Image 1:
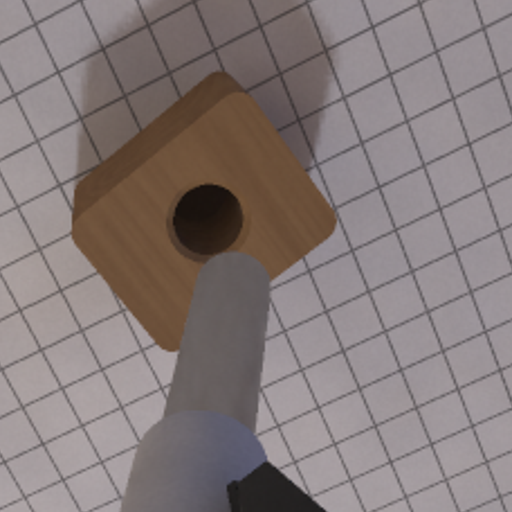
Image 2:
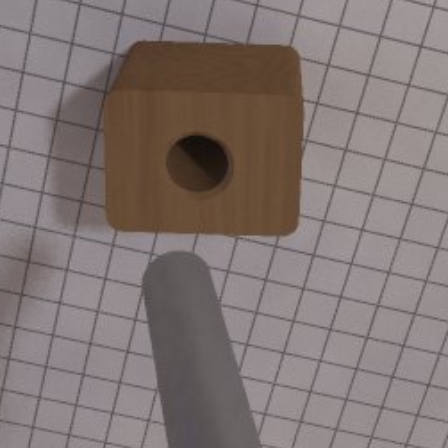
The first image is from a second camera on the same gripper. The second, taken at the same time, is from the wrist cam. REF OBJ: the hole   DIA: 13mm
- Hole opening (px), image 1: [208, 221]
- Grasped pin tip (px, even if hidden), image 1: [234, 283]
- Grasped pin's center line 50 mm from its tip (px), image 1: [204, 450]
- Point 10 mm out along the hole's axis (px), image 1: [213, 233]
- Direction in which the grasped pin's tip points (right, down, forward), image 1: [0.15, -0.53, 0.83]
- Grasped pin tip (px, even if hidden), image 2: [175, 276]
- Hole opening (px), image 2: [196, 166]
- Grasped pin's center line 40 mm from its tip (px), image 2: [212, 439]
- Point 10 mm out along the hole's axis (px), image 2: [192, 187]
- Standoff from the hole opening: 43.6 mm
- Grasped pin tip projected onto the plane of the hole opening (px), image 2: [196, 167]
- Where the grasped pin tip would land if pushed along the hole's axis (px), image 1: [208, 220]

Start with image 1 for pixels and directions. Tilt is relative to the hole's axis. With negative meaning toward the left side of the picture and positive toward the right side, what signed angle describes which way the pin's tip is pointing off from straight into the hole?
+10°

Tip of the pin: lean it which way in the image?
Left

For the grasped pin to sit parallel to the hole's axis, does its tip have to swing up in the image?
No

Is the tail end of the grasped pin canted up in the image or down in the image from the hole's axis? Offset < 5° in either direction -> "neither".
Down
